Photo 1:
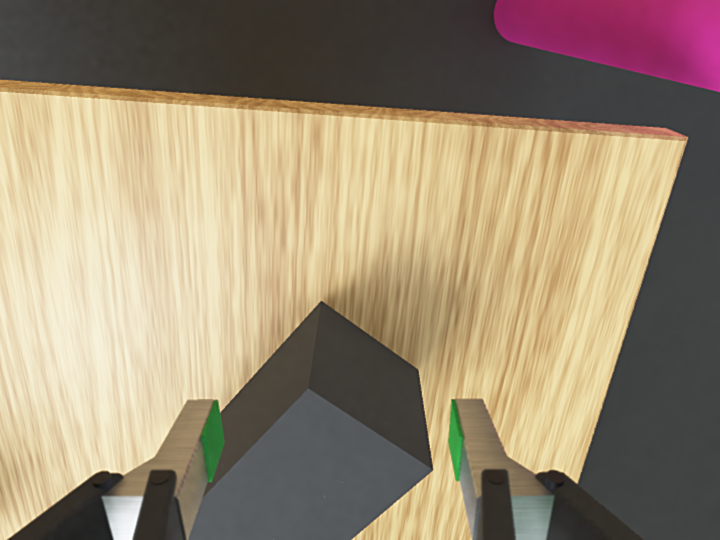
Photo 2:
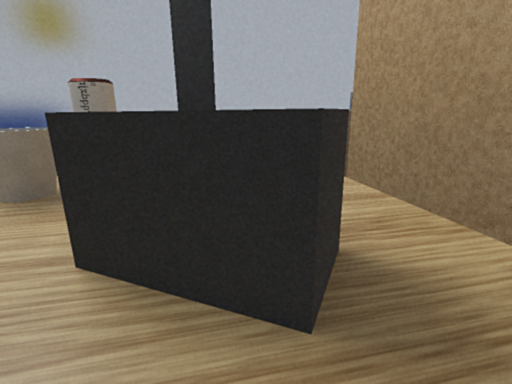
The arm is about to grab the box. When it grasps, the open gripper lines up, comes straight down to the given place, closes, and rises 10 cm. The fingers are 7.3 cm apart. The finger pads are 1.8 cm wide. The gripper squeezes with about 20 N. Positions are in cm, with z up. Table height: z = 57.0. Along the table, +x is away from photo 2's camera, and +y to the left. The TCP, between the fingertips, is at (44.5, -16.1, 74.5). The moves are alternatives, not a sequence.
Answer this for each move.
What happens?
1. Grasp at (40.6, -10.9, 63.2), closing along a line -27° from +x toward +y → The fingers miss it, and close on air.
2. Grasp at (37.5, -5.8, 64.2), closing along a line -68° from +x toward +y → It slips out as the fingers close.
